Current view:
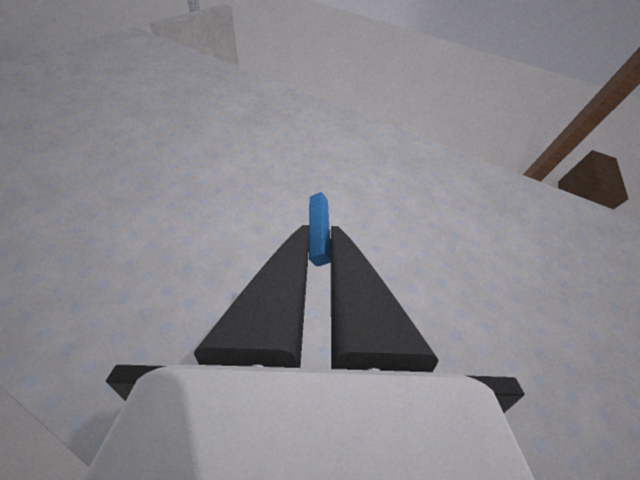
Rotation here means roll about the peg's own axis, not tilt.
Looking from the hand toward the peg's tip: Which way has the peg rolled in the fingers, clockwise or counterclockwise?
counterclockwise
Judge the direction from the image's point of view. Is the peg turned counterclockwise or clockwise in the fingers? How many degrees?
30° counterclockwise
